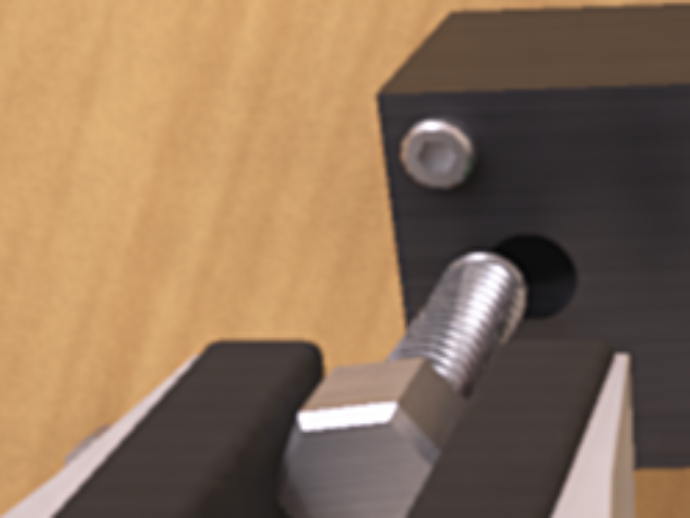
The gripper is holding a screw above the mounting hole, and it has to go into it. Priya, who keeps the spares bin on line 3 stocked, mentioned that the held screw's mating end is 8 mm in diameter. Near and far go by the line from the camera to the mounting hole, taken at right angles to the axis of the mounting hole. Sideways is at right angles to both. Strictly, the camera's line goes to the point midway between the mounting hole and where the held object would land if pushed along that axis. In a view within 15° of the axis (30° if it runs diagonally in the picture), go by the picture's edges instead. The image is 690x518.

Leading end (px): [485, 291]
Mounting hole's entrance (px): [530, 277]
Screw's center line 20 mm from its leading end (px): [411, 411]
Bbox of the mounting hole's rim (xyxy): [482, 233, 577, 320]
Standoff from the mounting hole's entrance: 3.3 mm
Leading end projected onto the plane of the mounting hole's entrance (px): [495, 274]
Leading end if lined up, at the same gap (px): [521, 294]
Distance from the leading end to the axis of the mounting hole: 3.3 mm
